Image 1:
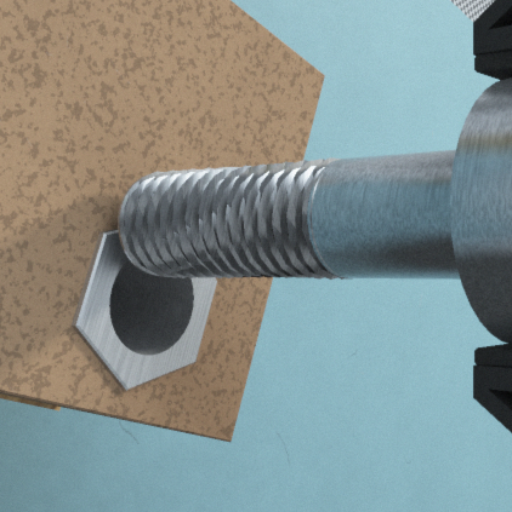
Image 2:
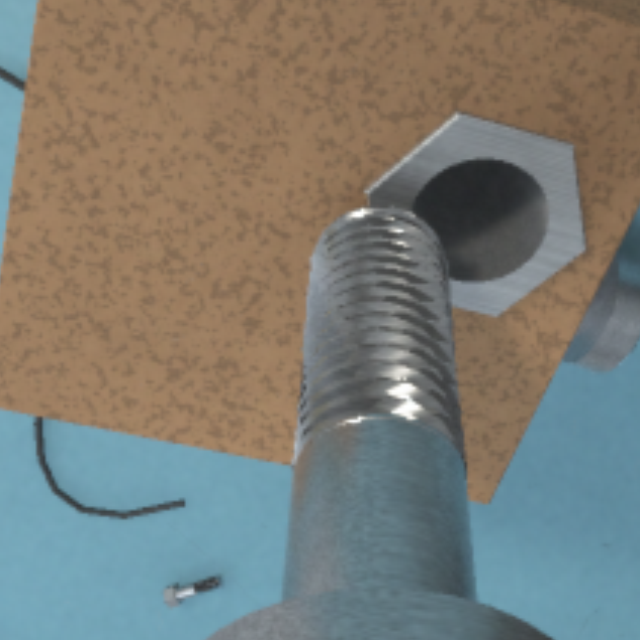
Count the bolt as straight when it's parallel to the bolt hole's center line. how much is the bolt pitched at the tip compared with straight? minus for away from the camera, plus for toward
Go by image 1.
-1.7°
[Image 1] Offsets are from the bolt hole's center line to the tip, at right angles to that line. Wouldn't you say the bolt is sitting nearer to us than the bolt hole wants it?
Yes
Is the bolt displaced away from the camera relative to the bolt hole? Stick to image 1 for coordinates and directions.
No
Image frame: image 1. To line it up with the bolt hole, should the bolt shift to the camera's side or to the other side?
the other side
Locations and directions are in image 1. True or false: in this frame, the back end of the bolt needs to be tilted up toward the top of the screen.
False
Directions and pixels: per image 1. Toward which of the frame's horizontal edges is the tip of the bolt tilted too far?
Toward the bottom edge
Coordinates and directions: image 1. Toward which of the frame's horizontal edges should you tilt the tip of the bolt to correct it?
Toward the top edge
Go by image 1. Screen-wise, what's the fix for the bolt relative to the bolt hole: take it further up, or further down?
Take it further down on the screen.
